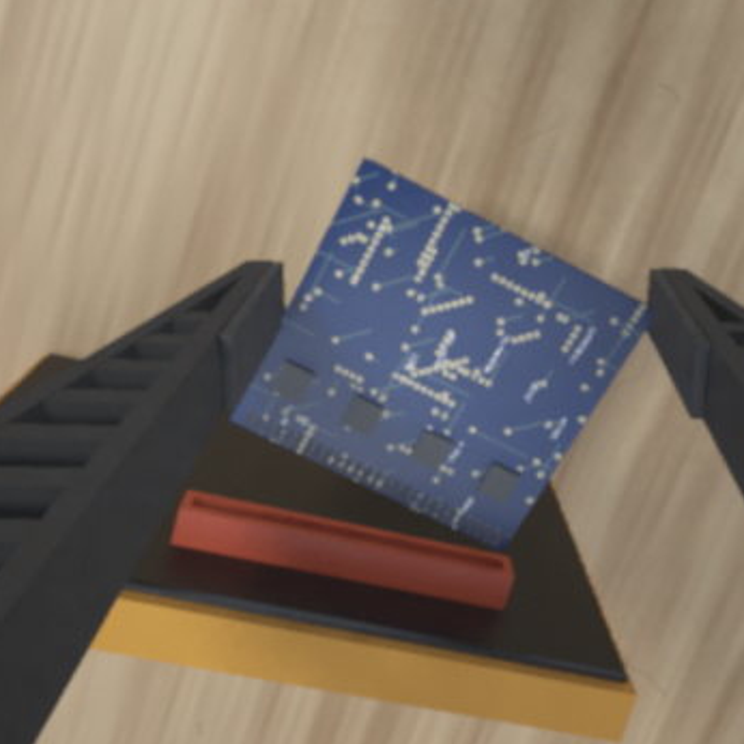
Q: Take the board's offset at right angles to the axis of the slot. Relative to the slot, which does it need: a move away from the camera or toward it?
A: toward
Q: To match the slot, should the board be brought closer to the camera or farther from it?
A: Closer
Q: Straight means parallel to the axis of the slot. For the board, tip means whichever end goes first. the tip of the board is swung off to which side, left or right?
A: left
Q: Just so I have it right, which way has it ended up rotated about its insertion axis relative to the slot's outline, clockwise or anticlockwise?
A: Clockwise
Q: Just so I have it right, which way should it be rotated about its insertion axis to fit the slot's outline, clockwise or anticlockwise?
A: Anticlockwise
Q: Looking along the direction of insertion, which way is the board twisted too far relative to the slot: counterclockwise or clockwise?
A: clockwise
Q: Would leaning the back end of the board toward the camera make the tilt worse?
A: Yes
